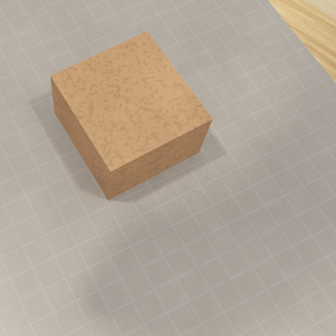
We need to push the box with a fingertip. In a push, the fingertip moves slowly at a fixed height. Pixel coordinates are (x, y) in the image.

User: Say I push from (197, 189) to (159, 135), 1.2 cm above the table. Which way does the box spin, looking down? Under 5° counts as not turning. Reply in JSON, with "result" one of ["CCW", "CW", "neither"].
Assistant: {"result": "CCW"}

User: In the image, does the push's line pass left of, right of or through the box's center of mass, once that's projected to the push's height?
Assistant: Right of it

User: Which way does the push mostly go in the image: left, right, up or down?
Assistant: up
